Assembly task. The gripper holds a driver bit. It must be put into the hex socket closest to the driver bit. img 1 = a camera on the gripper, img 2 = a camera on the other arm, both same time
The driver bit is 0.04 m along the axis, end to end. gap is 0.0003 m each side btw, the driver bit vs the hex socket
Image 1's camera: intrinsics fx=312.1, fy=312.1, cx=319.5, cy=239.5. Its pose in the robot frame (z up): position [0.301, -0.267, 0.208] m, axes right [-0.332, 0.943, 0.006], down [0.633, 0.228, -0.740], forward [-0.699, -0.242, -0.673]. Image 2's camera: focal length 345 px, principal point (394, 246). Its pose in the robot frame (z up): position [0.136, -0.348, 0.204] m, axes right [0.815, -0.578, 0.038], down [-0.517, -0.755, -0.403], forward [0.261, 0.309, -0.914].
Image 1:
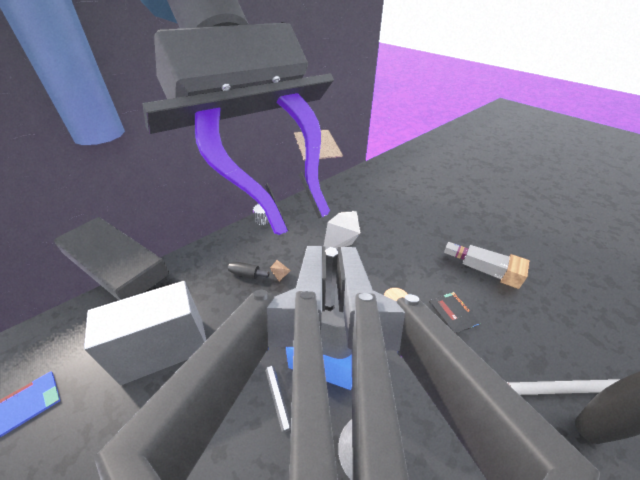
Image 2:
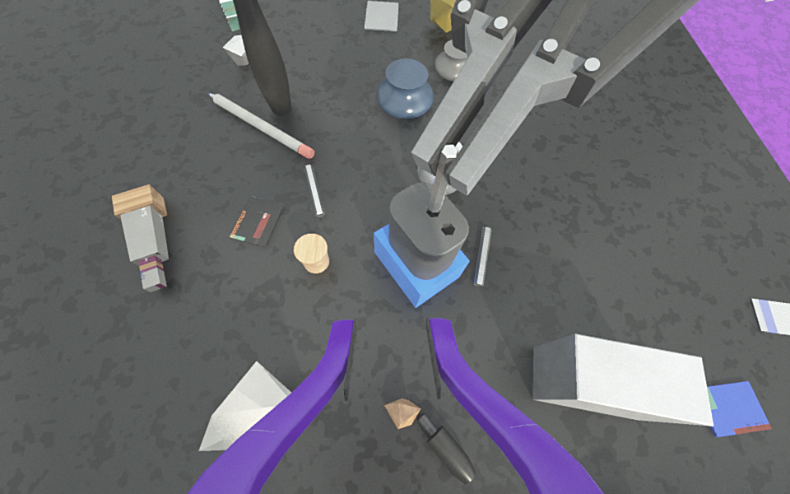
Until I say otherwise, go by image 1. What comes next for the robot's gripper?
It's lined up and straight, so push it straight in.
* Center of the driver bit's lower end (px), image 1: (329, 302)
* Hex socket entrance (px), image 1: (329, 306)
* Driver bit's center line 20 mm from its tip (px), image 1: (330, 278)
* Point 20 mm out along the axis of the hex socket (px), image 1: (330, 283)
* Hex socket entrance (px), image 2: (433, 211)
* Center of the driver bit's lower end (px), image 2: (434, 207)
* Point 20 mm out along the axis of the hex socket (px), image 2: (439, 187)
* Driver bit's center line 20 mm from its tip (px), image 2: (441, 182)
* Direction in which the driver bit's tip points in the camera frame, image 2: [-0.04, 0.40, 0.91]
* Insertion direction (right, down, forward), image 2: [-0.04, 0.40, 0.91]
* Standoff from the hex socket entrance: 0.4 cm
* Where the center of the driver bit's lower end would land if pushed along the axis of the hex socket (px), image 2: (433, 211)
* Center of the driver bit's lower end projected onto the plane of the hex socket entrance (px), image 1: (329, 306)
